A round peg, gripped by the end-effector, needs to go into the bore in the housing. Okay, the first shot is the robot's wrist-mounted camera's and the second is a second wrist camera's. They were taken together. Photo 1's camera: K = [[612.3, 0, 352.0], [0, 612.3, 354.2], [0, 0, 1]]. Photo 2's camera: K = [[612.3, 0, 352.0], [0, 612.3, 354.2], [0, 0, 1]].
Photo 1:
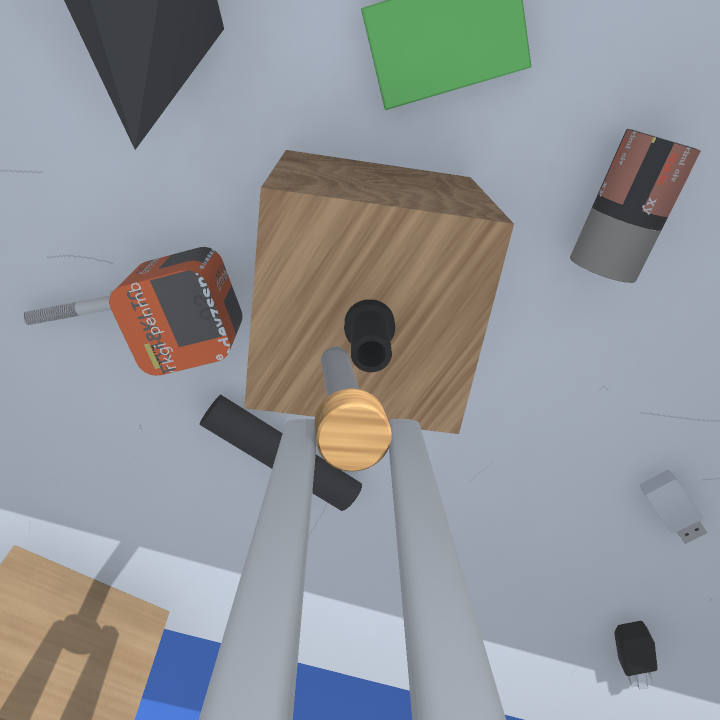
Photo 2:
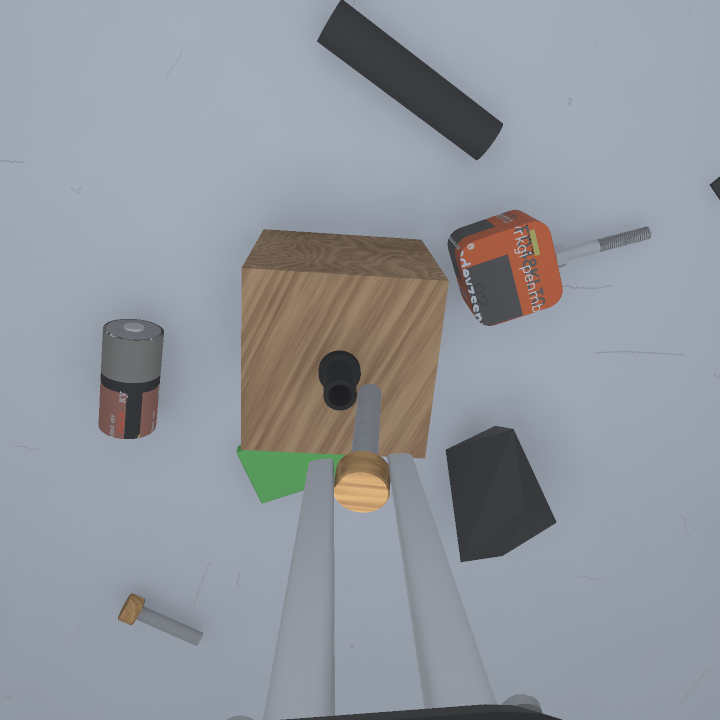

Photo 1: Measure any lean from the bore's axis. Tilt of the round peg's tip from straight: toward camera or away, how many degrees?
Away, 7°
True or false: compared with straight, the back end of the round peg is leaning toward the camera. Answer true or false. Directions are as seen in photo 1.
true
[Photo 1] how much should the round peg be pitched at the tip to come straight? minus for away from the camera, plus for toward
+7°
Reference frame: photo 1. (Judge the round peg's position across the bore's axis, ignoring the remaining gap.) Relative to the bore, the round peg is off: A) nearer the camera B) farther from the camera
B
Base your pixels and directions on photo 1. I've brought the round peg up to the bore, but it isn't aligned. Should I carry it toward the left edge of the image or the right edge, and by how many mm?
The right edge, 10 mm
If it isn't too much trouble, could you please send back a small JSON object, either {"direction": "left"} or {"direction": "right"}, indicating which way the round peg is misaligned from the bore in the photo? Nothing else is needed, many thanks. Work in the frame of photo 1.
{"direction": "left"}
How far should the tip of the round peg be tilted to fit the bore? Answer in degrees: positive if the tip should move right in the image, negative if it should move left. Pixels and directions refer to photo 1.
+6°
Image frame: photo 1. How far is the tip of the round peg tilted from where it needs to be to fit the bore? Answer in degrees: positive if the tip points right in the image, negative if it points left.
-6°
